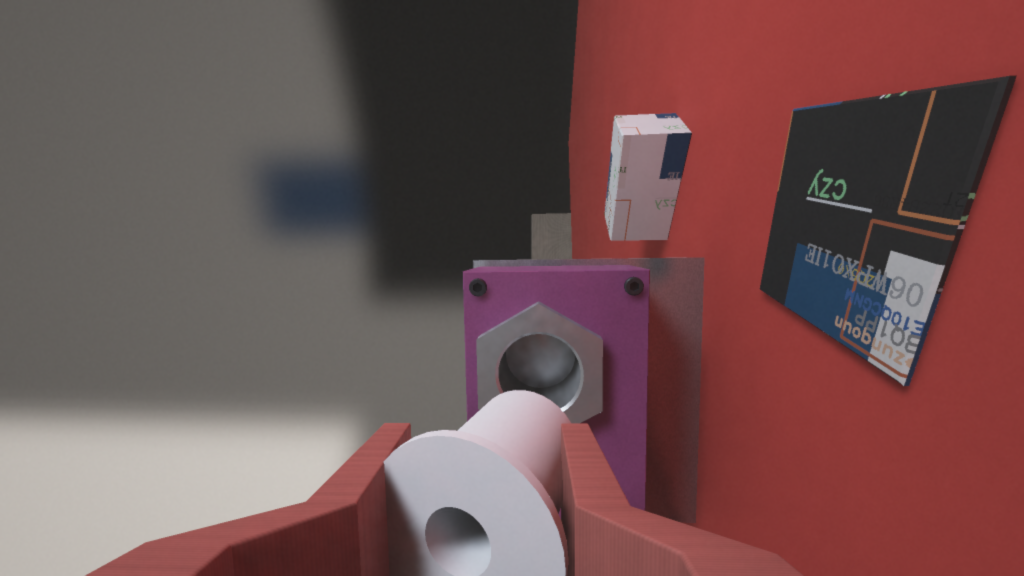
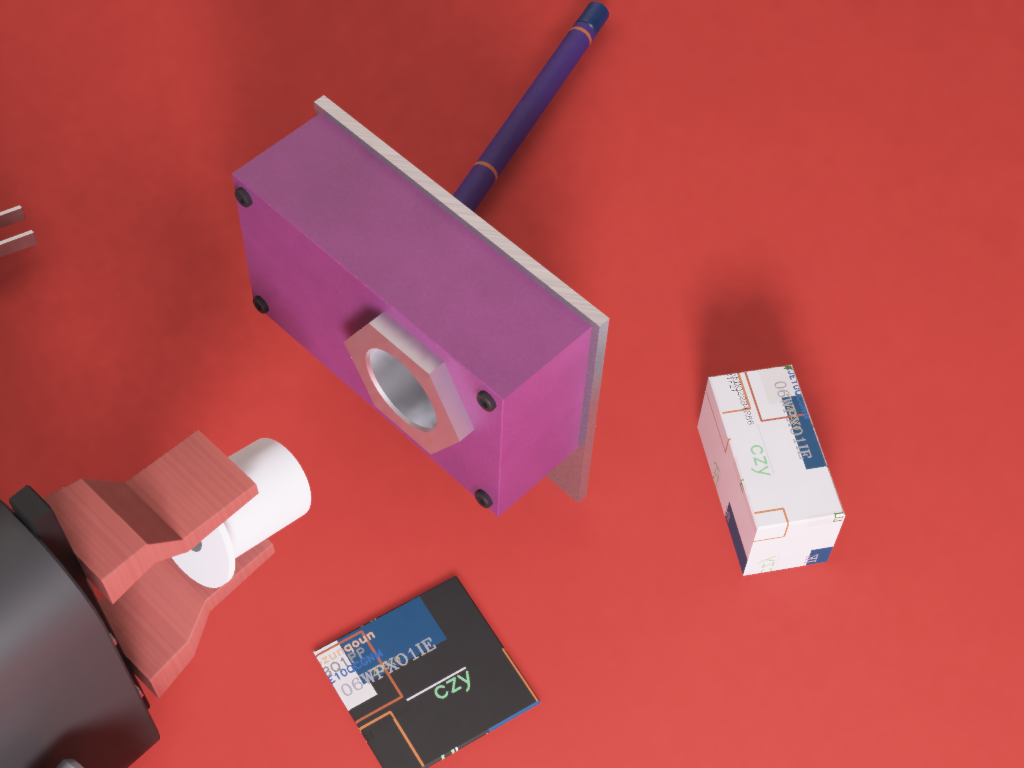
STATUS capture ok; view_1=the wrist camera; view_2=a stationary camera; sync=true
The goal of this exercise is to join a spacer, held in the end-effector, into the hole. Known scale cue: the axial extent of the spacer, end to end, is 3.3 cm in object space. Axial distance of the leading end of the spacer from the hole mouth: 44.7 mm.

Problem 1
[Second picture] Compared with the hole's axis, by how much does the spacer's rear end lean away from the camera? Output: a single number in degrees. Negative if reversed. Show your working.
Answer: If it were straight, the spacer would be seen about 73° from end-on
It's seen about 60° from end-on
Its rear end leans 73 - 60 = 13° towards the camera, so its leading end points away from the camera
So: -13

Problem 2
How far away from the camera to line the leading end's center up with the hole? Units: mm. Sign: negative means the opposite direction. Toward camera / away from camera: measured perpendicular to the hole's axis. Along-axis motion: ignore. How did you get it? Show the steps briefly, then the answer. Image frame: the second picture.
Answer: The second picture: leading end at [280, 477], hole at [400, 390]
The first picture: leading end at [525, 442], hole at [539, 375]
Let g be the gap along the axis, d the offset away from the second picture's camera, and s the offset downward in the second picture
s ≈ -2.0 mm
In the second picture it looks 41.0 mm out along the axis: 0.93 g + 0.37 d = 41.0
In the first picture it looks -2.2 mm across the axis (right is positive): 0.92 d + 0.39 s = -2.2
Solving: g = 44.7 mm, d = -1.5 mm
So: 1.5
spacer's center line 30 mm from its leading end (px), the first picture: [465, 529]
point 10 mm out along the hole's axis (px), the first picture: [538, 385]
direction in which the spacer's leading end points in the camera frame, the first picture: [0.34, -0.09, 0.94]
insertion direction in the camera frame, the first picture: [0.09, -0.10, 0.99]
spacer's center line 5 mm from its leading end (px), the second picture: [267, 485]
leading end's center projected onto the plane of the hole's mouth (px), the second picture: [397, 384]
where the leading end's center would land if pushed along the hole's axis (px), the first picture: [532, 378]
